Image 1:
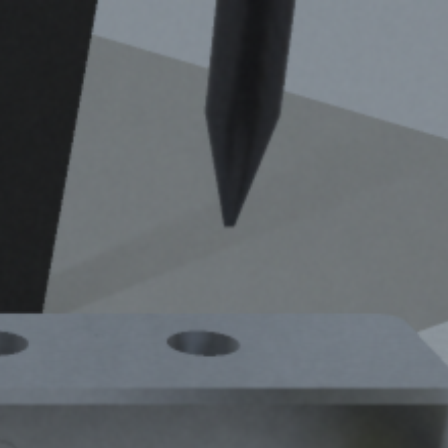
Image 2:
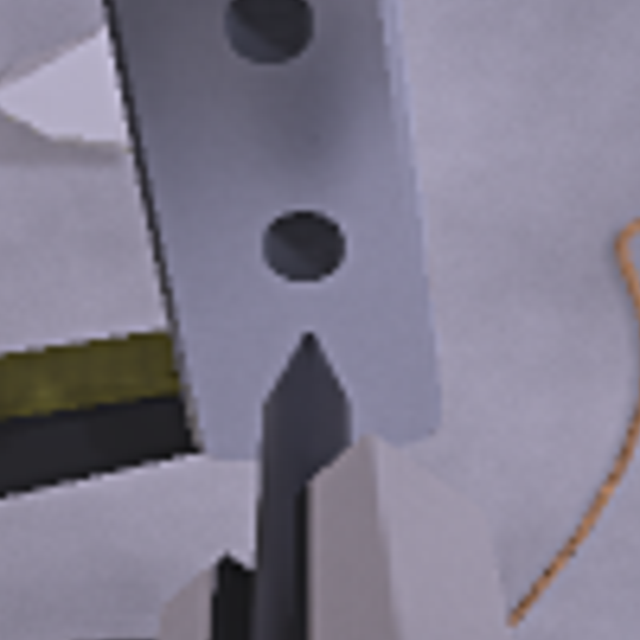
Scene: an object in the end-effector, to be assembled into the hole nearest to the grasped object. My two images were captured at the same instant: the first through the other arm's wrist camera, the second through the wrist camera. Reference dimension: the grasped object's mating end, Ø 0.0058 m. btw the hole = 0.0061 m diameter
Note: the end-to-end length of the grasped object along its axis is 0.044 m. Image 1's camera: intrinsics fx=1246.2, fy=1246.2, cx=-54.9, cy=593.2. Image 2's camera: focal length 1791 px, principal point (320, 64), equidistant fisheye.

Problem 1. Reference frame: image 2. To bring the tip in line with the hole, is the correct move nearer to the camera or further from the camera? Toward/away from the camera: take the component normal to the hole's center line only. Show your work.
Image 2: tip at (309, 336), hole at (303, 247)
Image 1: tip at (229, 226), hole at (203, 343)
Let g be the gap along the axis, d the offset away from image 2's camera, and s the offset to the right in image 2
s ≈ 0.6 mm
In image 2 it looks 6.1 mm out along the axis: 0.53 g + 0.85 d = 6.1
In image 1 it looks 9.4 mm out along the axis: 0.94 g + 0.02 d + 0.33 s = 9.4
Solving: g = 9.8 mm, d = 1.1 mm
So: Nearer
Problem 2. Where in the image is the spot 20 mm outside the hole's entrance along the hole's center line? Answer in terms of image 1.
(231, 92)
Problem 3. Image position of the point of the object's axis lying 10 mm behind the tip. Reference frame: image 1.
(244, 94)
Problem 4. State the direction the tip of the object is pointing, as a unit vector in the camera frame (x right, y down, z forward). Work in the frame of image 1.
[0.00, 0.86, 0.52]
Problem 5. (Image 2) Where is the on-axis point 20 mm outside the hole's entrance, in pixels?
(298, 415)
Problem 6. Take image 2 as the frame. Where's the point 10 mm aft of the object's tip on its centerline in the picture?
(307, 426)
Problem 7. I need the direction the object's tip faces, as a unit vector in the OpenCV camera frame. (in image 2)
[0.01, -0.44, 0.90]
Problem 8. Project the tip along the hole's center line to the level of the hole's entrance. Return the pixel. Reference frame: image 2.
(311, 259)
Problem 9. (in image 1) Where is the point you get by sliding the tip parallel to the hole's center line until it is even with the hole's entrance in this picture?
(215, 341)
